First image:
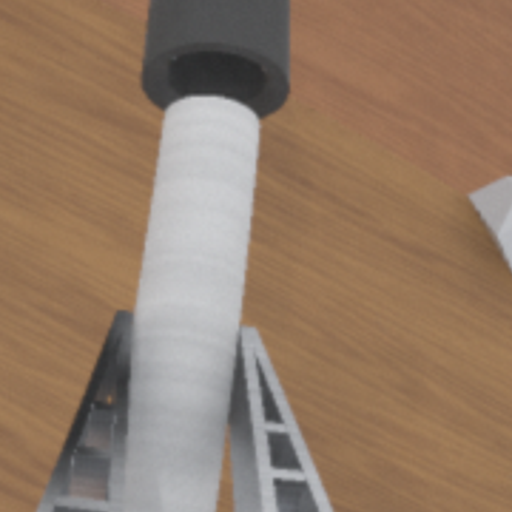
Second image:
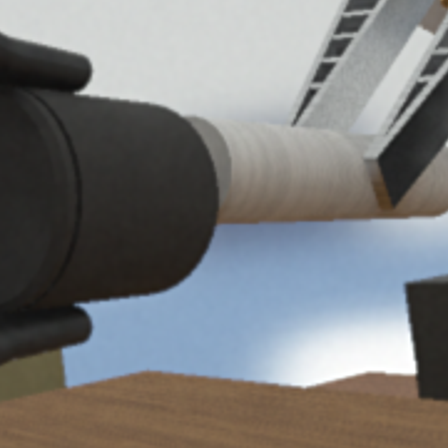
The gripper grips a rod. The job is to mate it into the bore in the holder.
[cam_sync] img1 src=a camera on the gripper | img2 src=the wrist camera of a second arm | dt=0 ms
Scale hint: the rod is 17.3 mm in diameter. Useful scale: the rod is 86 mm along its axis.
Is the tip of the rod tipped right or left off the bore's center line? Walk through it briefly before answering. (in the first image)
Tip at [212, 122]
50 mm back along its center line: [177, 389]
If it were straight, that would be at [189, 391]
The difference has a component of 12.9 px left
At about 6.21 px/mm, that's 12.9 / 6.21 = 2.1 mm
Its back end leans asin(2.1 / 50) = 2° that way, so its tip points right
So: right
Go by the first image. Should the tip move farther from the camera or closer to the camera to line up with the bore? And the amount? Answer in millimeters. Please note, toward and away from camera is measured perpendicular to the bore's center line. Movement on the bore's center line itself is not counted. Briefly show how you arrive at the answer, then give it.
The first image: tip at [212, 122], bore at [215, 86]
The second image: tip at [187, 170], bore at [139, 199]
Let g be the gap along the axis, d the offset away from the first image's camera, and s the offset to the right in the first image
s ≈ -0.1 mm
In the first image it looks 6.6 mm out along the axis: 0.83 g + 0.55 d = 6.6
In the second image it looks -4.5 mm across the axis (down is positive): 0.99 d - 0.15 s = -4.5
Solving: g = 11.0 mm, d = -4.6 mm
So: farther, 4.6 mm
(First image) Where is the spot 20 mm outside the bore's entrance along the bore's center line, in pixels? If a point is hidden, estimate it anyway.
[208, 178]
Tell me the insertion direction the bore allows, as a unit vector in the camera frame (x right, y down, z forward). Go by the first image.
[0.12, -0.94, 0.32]
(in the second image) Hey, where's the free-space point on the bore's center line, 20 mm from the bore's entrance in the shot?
[216, 199]
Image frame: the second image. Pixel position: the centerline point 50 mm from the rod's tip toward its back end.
[347, 176]
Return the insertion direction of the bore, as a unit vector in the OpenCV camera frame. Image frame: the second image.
[-0.63, 0.00, -0.78]
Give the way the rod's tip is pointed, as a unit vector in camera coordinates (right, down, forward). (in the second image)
[-0.66, 0.00, -0.75]
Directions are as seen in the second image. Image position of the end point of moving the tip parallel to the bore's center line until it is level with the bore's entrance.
[143, 169]
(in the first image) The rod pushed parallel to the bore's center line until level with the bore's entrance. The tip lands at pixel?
[215, 73]
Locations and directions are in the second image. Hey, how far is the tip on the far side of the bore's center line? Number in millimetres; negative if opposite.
-0.7
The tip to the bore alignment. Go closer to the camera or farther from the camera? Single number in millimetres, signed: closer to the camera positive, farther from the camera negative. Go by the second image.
-0.7
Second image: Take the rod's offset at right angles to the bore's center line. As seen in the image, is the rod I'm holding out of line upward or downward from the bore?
upward
